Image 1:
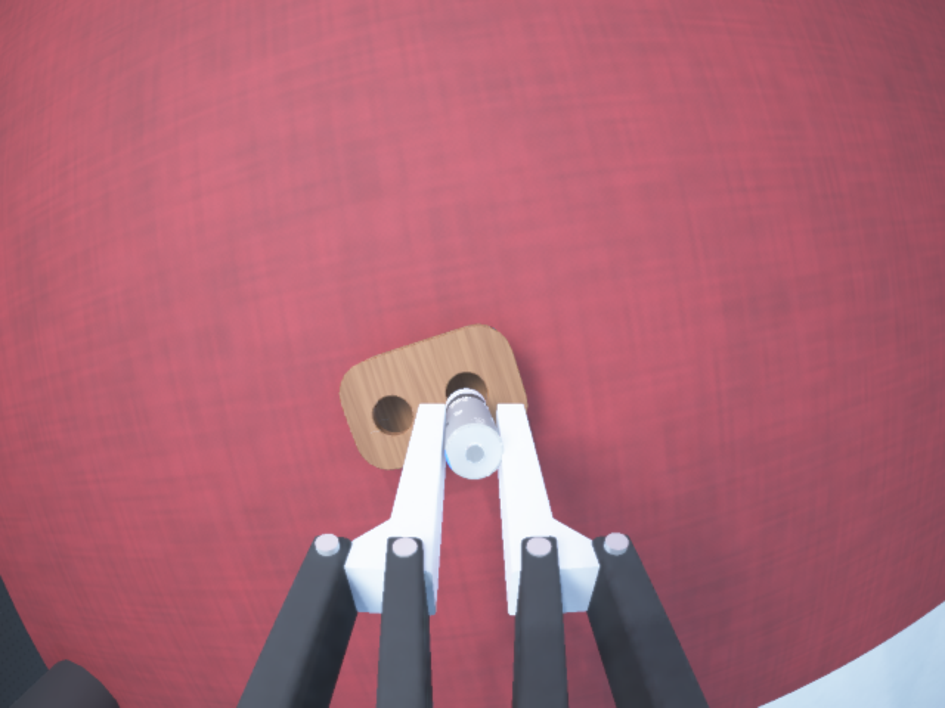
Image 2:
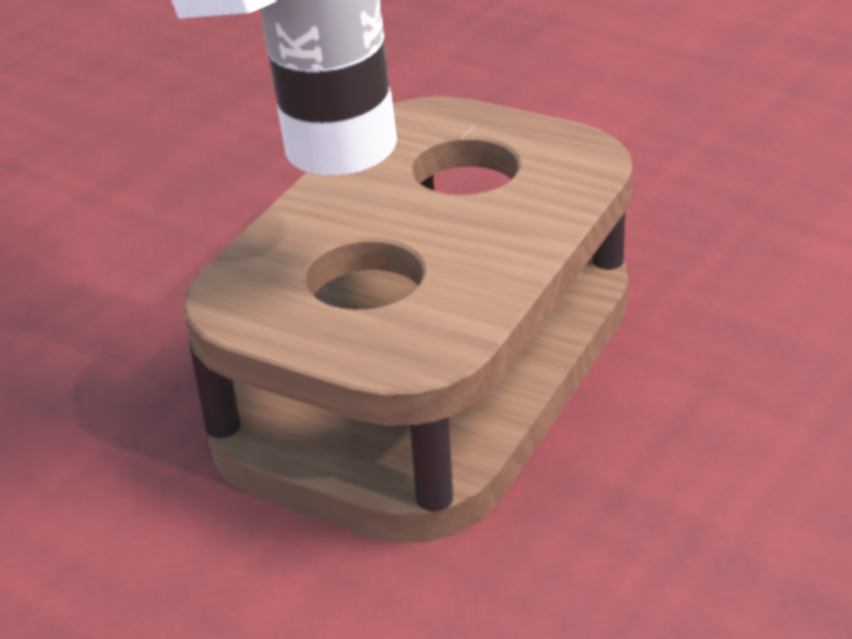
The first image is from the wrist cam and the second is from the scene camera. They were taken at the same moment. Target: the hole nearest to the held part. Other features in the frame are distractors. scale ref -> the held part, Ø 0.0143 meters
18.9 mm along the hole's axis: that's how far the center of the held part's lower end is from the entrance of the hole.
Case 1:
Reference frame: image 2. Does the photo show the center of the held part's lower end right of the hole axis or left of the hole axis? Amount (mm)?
1.4 mm left

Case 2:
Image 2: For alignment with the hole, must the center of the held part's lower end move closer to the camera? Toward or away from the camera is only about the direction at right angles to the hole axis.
yes

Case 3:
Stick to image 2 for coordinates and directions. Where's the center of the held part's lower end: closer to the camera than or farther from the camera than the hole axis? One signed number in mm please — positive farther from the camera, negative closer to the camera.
1.7

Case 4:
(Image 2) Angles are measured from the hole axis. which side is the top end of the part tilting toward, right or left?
left

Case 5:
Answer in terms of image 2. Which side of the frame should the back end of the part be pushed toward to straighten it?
Right
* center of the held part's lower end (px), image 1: (466, 409)
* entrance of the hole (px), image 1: (466, 393)
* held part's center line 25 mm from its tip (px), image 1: (469, 427)
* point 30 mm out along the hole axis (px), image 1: (465, 409)
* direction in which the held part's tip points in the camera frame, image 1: [-0.05, -0.10, 0.99]
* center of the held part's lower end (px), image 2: (341, 146)
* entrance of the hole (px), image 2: (364, 272)
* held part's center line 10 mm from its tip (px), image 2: (330, 78)
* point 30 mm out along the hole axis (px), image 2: (345, 74)
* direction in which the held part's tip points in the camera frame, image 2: [0.09, 0.77, 0.63]
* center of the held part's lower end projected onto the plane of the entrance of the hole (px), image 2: (353, 265)
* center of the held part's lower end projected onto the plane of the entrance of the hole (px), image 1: (466, 398)
